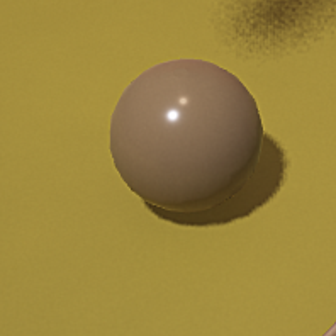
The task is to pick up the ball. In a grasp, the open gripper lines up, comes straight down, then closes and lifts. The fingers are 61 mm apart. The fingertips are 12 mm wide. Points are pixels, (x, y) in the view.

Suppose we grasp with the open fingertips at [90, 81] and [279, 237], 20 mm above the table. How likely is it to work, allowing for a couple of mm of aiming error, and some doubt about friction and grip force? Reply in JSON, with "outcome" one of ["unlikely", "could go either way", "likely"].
{"outcome": "could go either way"}
